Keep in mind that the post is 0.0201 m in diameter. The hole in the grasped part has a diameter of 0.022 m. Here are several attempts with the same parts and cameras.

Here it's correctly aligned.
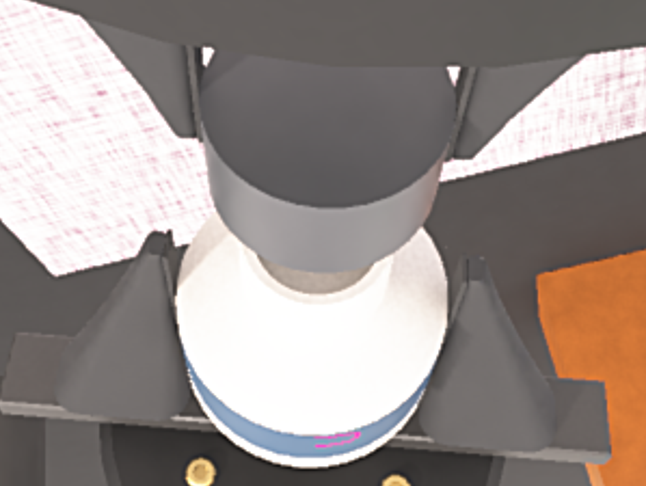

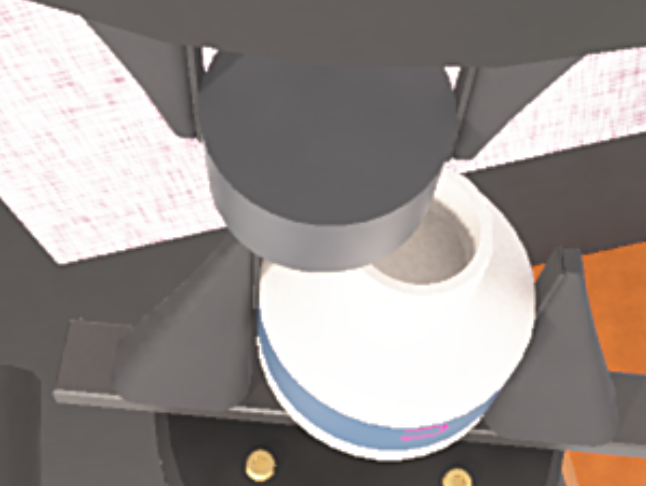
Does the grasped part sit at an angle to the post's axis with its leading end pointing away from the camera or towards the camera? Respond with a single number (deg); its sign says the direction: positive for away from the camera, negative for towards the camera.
6
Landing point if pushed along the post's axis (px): (314,217)
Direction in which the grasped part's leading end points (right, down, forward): [-0.03, 0.47, 0.88]

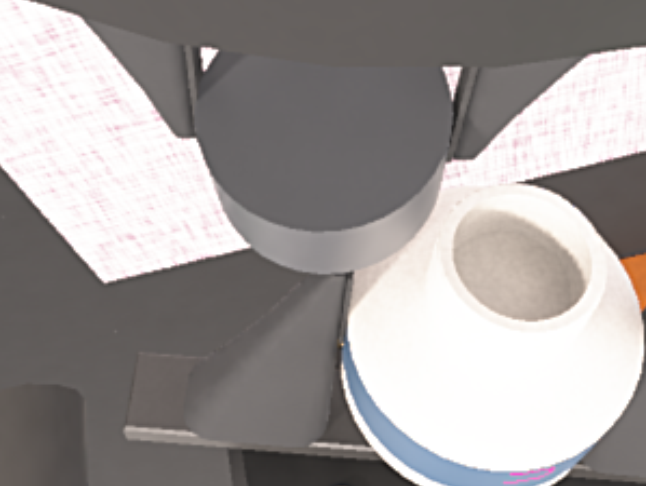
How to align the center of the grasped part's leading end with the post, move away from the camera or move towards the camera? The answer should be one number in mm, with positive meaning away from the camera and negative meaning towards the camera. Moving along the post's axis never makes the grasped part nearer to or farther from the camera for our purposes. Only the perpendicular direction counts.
-0.8
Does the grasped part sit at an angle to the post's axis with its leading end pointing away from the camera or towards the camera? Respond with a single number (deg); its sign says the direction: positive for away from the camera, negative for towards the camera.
10
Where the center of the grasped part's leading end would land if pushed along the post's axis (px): (325,196)
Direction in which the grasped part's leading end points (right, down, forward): [0.06, 0.44, 0.90]

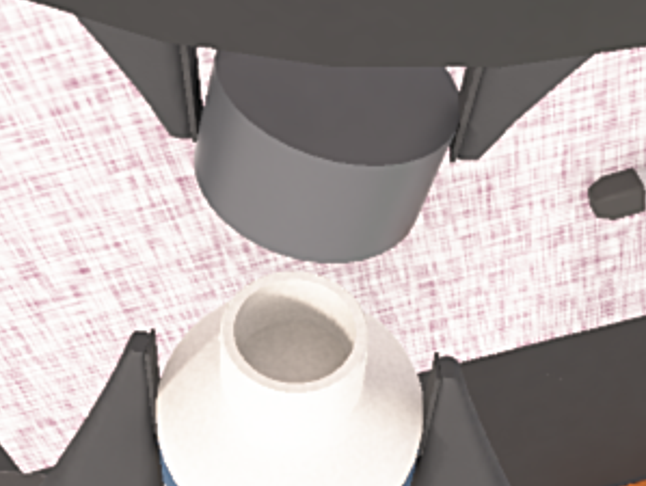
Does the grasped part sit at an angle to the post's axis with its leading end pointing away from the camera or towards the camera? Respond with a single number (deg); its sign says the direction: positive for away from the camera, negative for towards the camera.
-3
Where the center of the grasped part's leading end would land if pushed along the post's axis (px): (298,329)
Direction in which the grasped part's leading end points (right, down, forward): [-0.22, 0.75, 0.62]

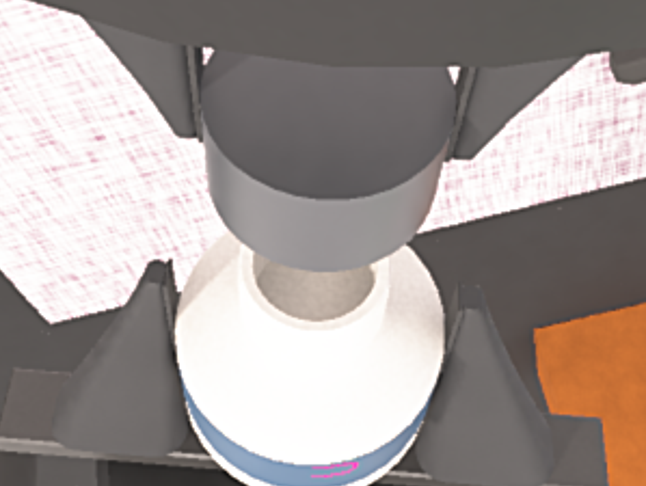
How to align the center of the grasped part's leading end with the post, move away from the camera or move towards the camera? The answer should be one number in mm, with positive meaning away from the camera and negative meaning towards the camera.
-0.7
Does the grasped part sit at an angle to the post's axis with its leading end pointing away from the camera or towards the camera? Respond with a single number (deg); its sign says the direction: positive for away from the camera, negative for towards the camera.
0
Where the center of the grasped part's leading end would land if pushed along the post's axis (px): (315,258)
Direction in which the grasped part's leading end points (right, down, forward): [-0.03, 0.61, 0.79]

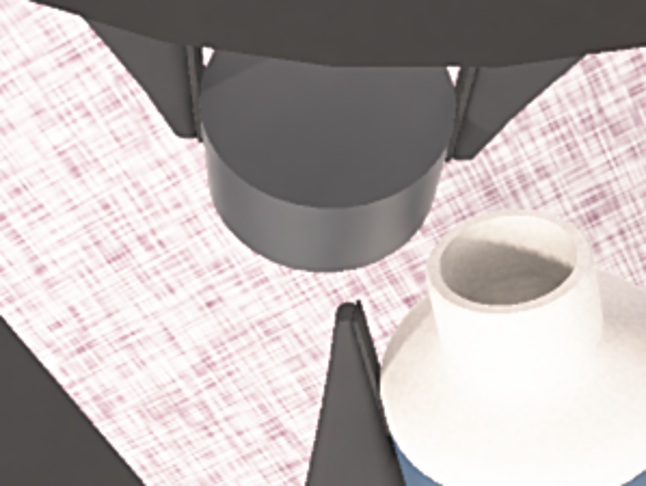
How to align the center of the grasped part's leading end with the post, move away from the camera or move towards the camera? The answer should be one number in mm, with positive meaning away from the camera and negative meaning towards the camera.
-1.5
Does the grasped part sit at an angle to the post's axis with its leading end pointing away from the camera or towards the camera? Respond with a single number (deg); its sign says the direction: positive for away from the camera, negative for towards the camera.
27
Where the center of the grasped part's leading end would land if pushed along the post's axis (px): (356,284)
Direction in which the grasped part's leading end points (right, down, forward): [-0.02, 0.57, 0.82]

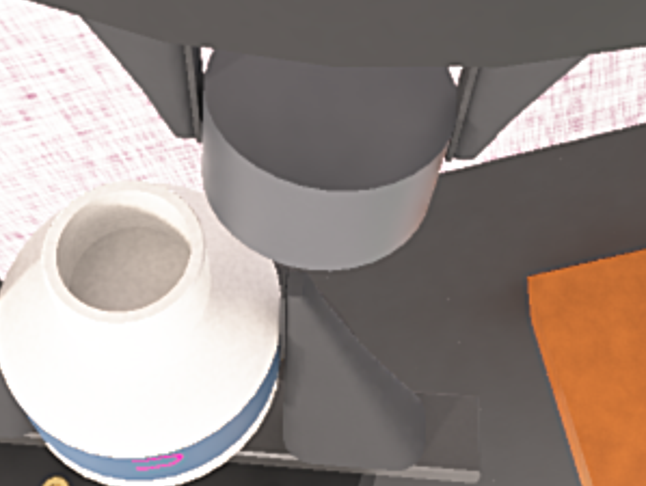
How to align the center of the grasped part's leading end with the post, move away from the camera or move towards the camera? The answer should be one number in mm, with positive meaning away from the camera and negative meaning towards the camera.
-0.5
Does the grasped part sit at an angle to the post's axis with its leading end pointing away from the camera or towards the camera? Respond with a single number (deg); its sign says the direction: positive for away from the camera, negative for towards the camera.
-5
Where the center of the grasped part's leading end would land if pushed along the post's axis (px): (313,224)
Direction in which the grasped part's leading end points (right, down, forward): [-0.10, 0.65, 0.75]

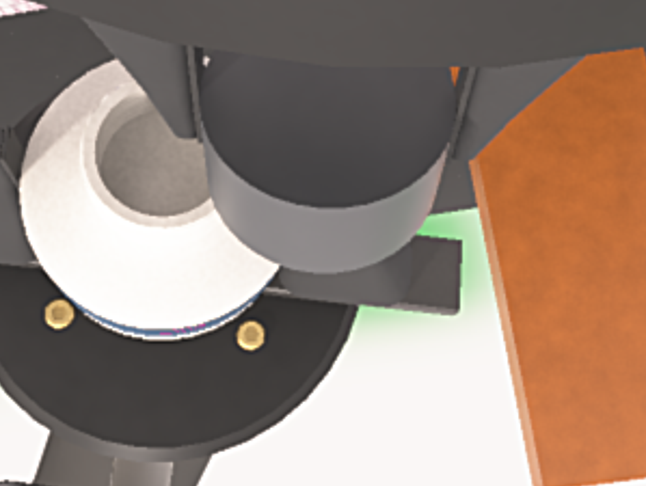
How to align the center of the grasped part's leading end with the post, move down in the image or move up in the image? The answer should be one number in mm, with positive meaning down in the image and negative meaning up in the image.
-3.8
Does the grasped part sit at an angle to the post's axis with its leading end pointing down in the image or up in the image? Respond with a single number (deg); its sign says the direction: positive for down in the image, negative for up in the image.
17
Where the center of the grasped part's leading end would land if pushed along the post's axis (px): (313,184)
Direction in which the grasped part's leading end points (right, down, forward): [-0.02, 0.57, 0.82]
